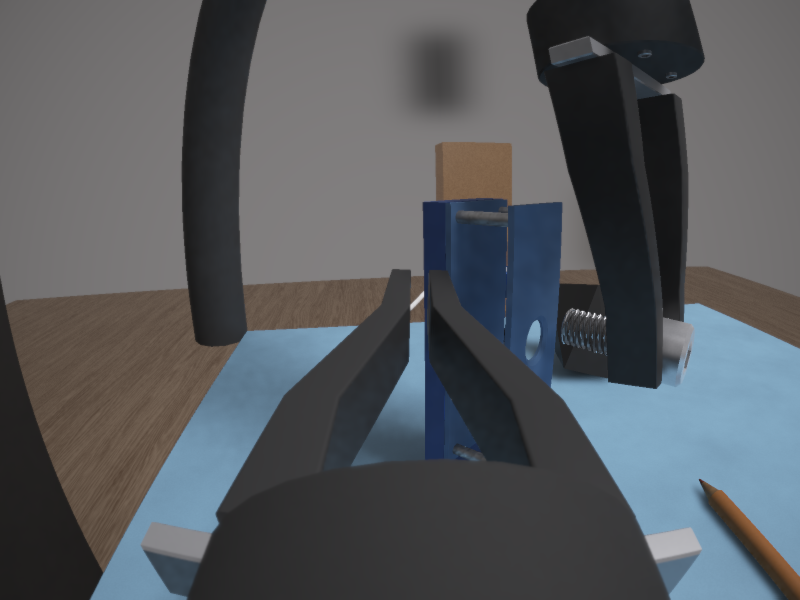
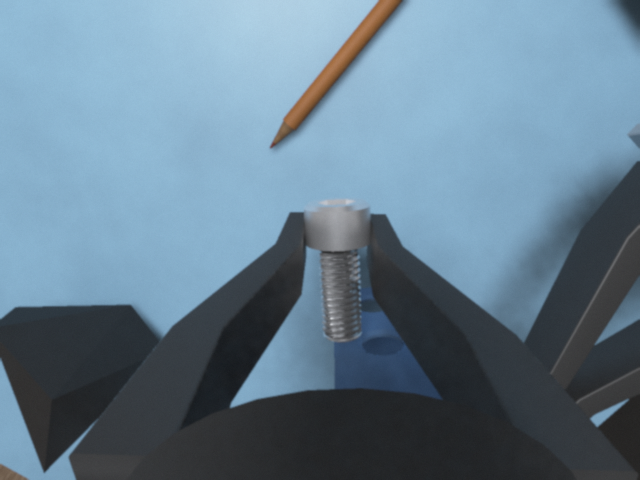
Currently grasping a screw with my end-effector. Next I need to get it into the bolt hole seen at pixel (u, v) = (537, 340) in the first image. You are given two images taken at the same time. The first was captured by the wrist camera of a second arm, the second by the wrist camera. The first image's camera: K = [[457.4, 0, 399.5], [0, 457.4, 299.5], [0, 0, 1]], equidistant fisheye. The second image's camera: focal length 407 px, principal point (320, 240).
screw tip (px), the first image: (567, 326)
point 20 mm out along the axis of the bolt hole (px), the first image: (582, 351)
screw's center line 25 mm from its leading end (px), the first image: (622, 339)
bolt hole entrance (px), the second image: (382, 341)
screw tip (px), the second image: (342, 333)
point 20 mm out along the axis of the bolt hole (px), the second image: (379, 296)
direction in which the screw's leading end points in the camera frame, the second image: [0.05, 0.97, 0.24]
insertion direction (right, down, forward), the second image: [0.10, 0.96, 0.27]
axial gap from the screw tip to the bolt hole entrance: 6.7 mm
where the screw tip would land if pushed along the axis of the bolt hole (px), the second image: (343, 348)
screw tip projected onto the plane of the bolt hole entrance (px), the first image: (553, 323)

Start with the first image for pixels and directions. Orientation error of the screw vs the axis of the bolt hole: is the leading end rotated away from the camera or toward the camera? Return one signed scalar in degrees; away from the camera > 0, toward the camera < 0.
2

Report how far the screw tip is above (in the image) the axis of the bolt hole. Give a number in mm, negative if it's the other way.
8.6

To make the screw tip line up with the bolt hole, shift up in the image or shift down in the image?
down

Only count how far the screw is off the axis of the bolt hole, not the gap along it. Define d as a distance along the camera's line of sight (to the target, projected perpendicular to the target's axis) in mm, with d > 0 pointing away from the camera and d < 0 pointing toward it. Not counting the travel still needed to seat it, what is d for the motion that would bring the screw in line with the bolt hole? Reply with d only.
-13.9

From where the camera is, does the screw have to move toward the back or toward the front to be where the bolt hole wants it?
front

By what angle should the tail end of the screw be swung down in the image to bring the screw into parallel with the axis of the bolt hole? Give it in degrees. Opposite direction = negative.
-3

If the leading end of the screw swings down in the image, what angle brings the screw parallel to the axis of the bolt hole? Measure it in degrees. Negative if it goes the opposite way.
3

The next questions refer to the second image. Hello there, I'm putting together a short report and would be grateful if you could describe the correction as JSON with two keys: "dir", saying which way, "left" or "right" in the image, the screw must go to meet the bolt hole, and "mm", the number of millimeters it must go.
{"dir": "right", "mm": 15.9}
